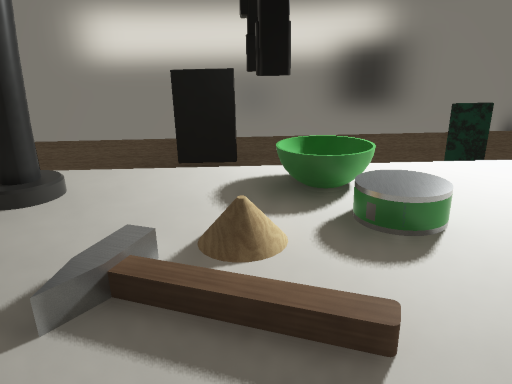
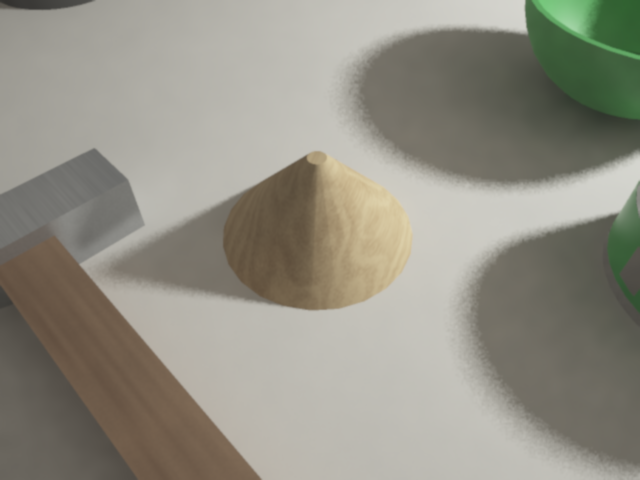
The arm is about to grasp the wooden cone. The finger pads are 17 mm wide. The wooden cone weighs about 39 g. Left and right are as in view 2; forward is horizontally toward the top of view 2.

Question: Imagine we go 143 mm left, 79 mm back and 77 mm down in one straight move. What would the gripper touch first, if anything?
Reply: Nothing
